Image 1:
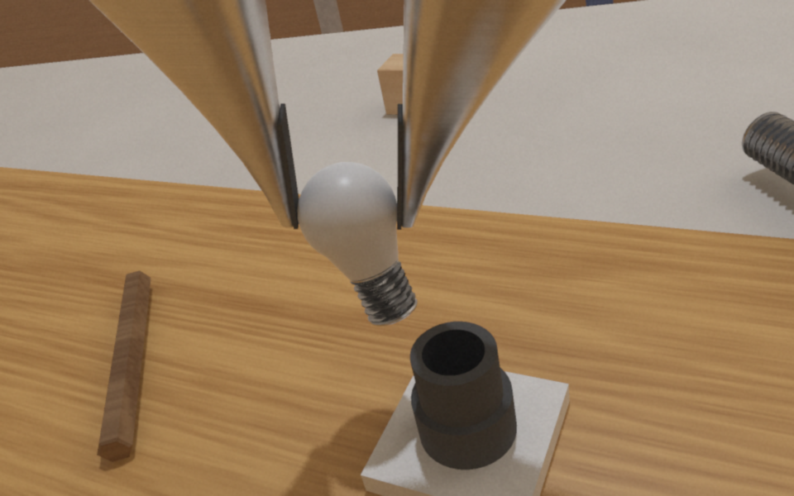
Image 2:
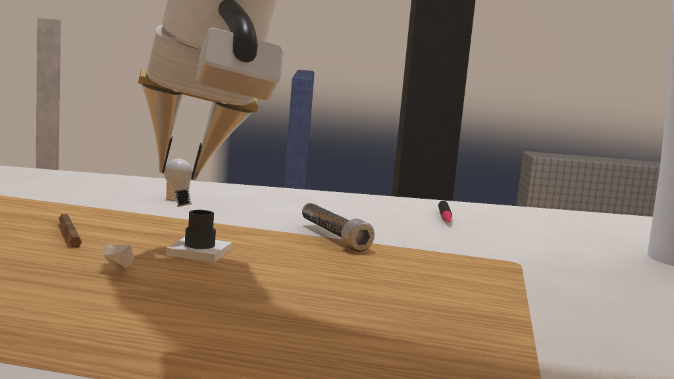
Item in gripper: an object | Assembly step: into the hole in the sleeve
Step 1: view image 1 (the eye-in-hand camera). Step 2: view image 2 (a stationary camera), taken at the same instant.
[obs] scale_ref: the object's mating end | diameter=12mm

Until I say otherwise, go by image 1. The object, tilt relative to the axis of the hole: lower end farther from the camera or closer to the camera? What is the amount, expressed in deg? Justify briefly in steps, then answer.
If it were straight, the object would be seen about 49° from end-on
It's seen about 67° from end-on
Its rear end leans 67 - 49 = 18° farther from the camera, so its lower end points closer to the camera
=> closer, 18°
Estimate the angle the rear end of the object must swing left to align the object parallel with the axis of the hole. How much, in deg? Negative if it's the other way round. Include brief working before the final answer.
Lower end at (394, 312)
30 mm back along its center line: (338, 192)
If it were straight, that would be at (366, 201)
The difference has a component of 27.7 px left
At about 4.93 px/mm, that's 27.7 / 4.93 = 5.6 mm
Its rear end leans asin(5.6 / 30) = 11° that way, so its lower end points right
=> -11
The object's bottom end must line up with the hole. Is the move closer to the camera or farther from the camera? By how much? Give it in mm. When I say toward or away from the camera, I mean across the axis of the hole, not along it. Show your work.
Image 1: lower end at (394, 312), hole at (453, 351)
Image 2: lower end at (184, 205), hole at (201, 212)
Let g be the gap along the axis, d the offset away from image 1's camera, and s the offset to the right in image 1
s ≈ -10.5 mm
In image 1 it looks 10.8 mm out along the axis: 0.7 g + 0.71 d + 0.04 s = 10.8
In image 2 it looks 4.6 mm out along the axis: 0.97 g + 0.23 d + 0.04 s = 4.6
Solving: g = 1.9 mm, d = 14.0 mm
=> closer, 14.0 mm
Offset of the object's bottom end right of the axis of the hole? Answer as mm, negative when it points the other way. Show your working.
Lower end at (394, 312), hole at (453, 351)
Gap along the axis ≈ 2.1 mm
Pushed straight in, it lands at (396, 319)
Its miss has a component of 48.7 px left
Scale that way ≈ 4.63 px/mm
Offset = 48.7 / 4.63 = 10.5 mm
=> -10.5
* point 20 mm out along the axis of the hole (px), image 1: (439, 278)
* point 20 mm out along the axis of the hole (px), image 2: (203, 186)
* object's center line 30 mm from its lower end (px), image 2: (176, 166)
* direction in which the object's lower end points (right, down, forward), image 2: [0.20, 0.98, -0.03]
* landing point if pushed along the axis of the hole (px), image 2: (184, 208)
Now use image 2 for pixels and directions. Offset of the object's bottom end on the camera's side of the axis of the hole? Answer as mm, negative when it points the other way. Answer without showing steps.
-11.5
